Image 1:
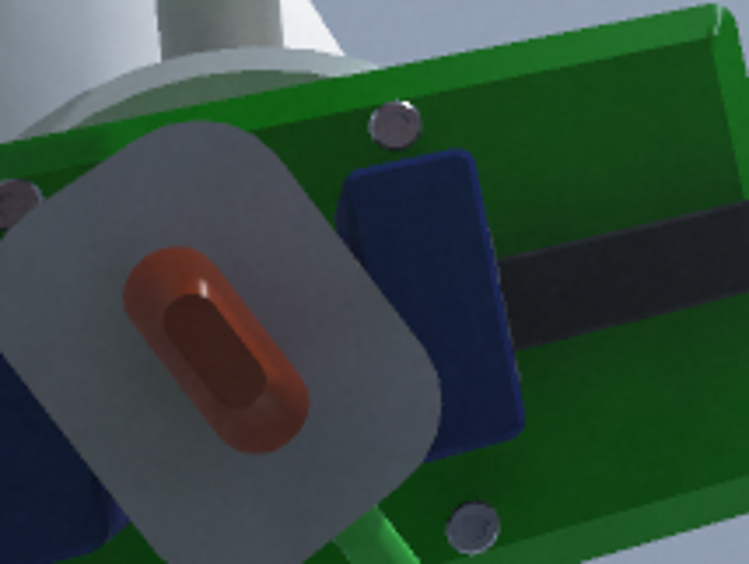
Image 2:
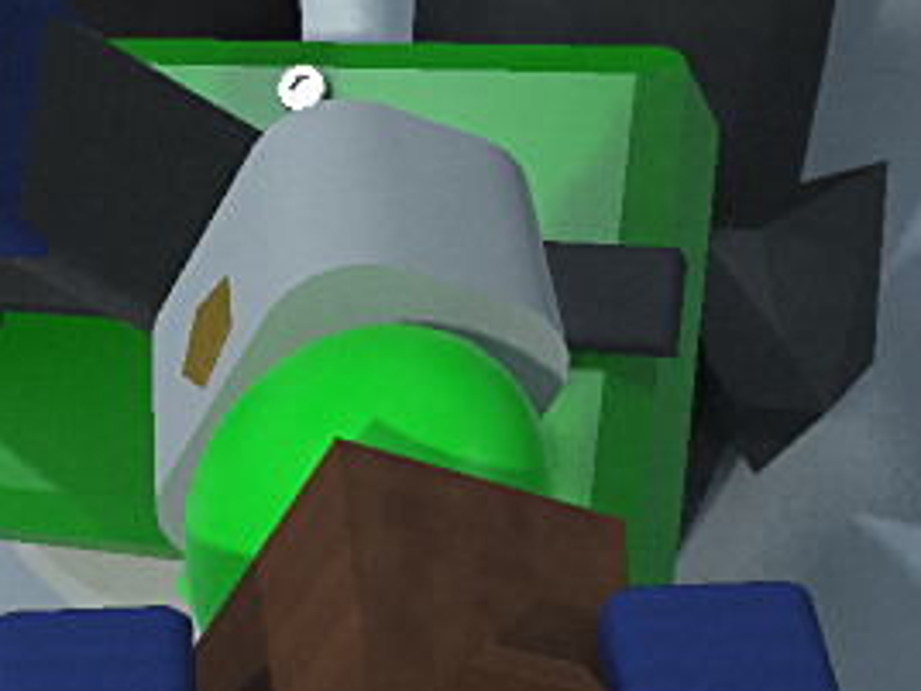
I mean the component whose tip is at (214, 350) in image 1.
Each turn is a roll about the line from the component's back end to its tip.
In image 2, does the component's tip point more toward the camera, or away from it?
away

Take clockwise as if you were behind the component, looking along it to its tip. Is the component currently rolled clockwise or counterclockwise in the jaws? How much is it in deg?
clockwise, 25 degrees

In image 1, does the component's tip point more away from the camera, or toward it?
toward

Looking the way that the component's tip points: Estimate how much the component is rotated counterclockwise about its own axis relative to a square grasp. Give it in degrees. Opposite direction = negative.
-25

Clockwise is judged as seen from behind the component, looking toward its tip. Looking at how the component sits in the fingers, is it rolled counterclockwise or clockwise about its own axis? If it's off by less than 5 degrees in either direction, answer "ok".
clockwise

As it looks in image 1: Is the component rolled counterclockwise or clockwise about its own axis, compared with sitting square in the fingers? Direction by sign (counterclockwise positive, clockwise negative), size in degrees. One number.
25
